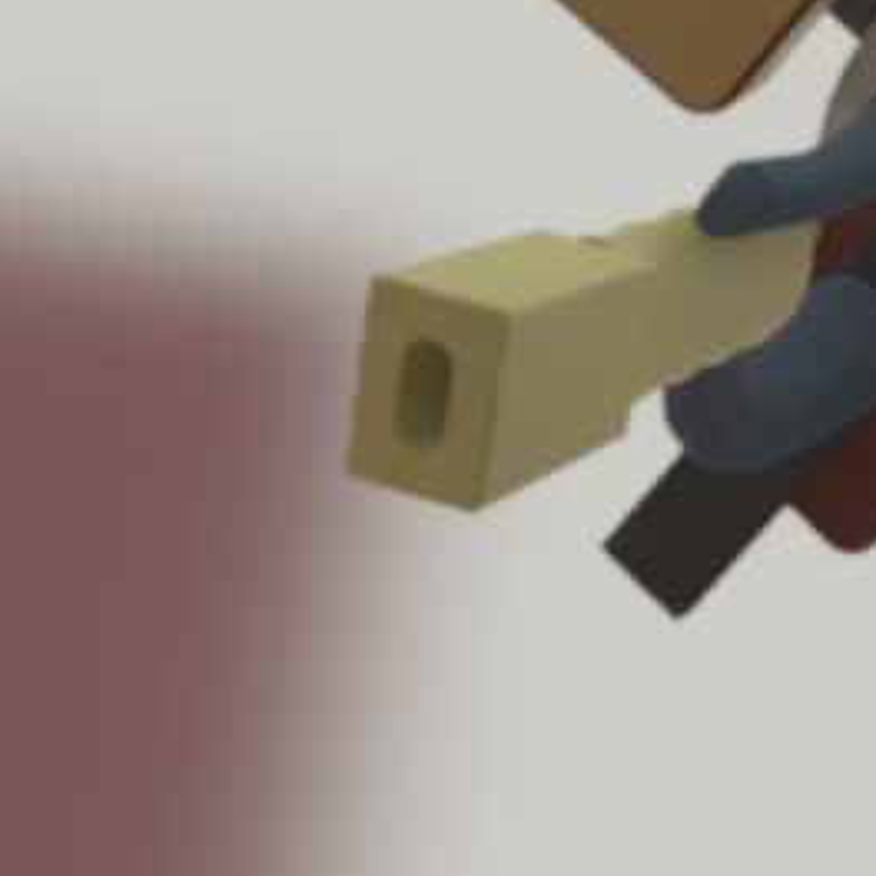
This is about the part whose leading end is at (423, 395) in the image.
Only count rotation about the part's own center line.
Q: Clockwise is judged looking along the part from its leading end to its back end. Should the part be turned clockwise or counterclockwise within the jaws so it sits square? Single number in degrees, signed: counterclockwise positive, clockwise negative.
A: -29
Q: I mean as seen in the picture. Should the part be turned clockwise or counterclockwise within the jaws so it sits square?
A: Clockwise
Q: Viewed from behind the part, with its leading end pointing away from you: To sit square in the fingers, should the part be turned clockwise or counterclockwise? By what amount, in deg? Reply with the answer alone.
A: Counterclockwise, 29°
